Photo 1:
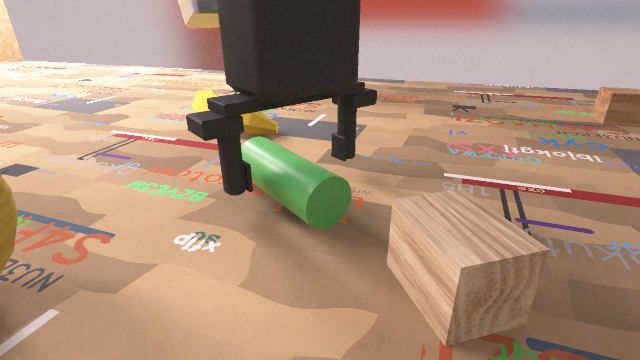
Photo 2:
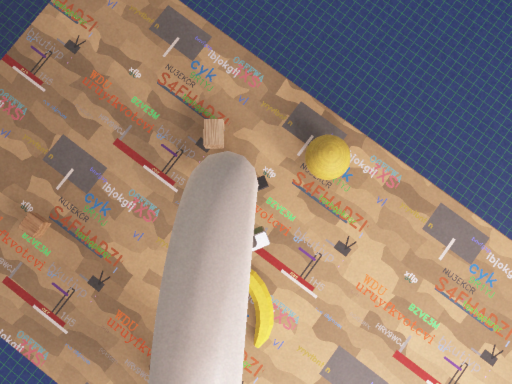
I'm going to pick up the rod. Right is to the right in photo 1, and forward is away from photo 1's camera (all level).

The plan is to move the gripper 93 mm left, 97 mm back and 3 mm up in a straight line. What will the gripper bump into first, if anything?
The rod
